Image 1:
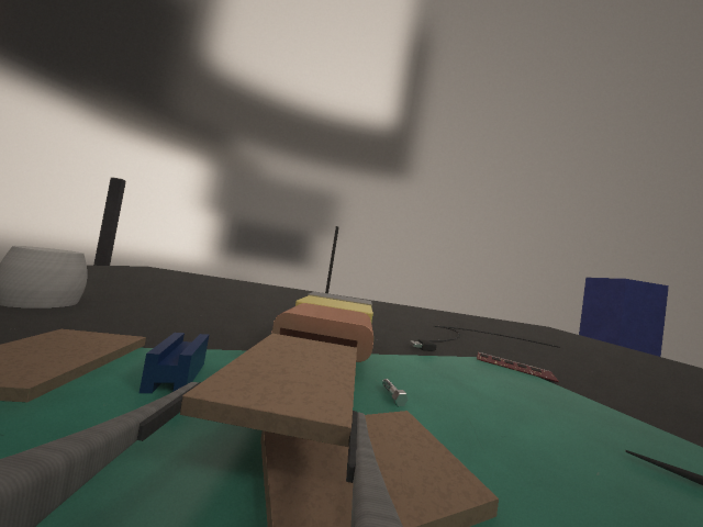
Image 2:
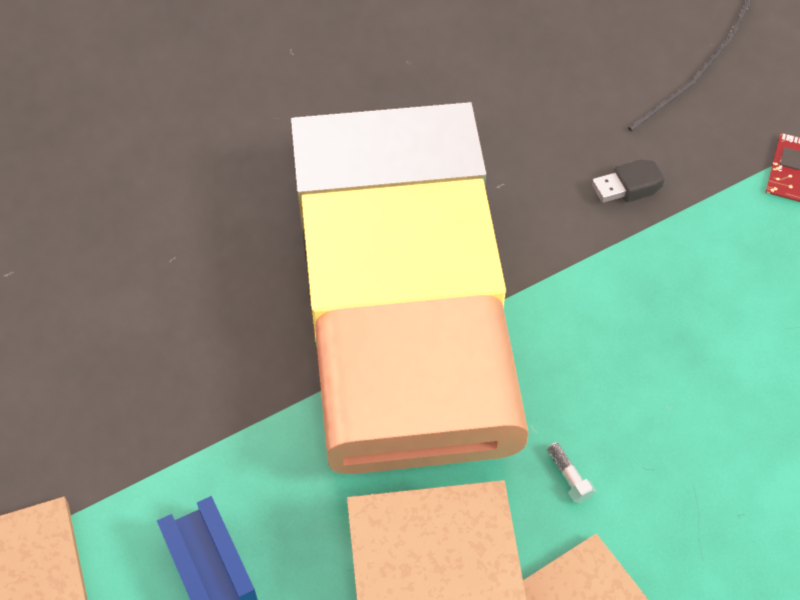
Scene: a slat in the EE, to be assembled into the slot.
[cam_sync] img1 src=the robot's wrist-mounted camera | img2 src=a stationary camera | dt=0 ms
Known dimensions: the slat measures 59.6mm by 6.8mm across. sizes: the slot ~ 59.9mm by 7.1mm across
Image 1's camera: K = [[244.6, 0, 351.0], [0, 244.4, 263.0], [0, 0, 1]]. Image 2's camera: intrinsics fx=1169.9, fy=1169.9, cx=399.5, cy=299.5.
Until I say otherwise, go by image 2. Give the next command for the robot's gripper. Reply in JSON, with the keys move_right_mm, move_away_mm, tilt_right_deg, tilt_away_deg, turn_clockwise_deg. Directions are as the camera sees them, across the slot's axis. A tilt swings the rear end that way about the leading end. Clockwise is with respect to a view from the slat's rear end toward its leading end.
{"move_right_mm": 0.0, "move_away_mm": 0.0, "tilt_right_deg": 0, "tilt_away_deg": -1, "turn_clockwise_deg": 0}
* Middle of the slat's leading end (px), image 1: (313, 345)
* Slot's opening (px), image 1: (318, 338)
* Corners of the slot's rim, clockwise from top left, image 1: (280, 327), (357, 340), (356, 350), (278, 336)
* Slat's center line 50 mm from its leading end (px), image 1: (293, 376)
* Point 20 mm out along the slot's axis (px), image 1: (312, 346)
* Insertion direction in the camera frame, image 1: [0.04, 0.04, 1.00]
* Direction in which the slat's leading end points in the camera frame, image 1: [0.04, 0.03, 1.00]
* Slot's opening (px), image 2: (420, 453)
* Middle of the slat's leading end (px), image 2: (425, 492)
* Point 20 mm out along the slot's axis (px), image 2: (427, 500)
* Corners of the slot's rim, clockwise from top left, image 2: (342, 457), (497, 440), (496, 449), (343, 465)
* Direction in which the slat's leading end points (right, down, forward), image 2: [-0.12, -0.83, 0.55]
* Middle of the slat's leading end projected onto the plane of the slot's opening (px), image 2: (420, 453)
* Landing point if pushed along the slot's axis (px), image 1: (317, 338)
